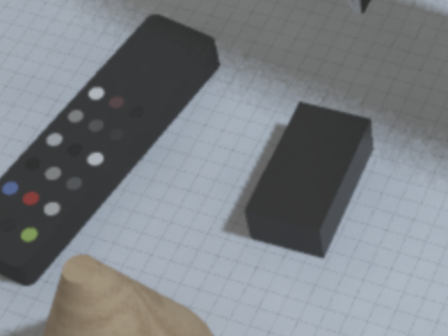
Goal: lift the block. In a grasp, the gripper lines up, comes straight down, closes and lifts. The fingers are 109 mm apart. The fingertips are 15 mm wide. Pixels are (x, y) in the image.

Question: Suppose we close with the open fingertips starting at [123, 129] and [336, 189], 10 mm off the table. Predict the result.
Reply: A finger hits the block on the way in.
